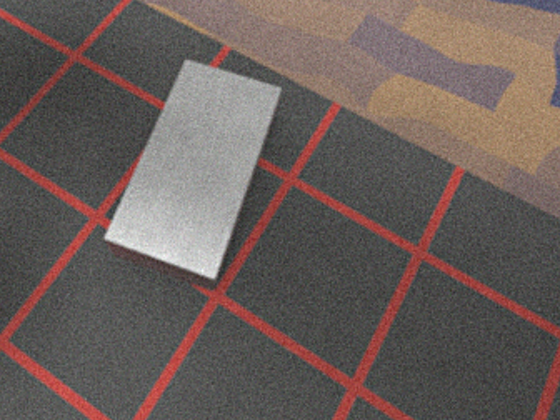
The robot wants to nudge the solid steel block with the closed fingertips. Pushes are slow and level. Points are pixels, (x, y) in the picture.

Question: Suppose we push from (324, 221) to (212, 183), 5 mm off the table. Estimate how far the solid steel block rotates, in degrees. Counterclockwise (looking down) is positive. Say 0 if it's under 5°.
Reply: 0
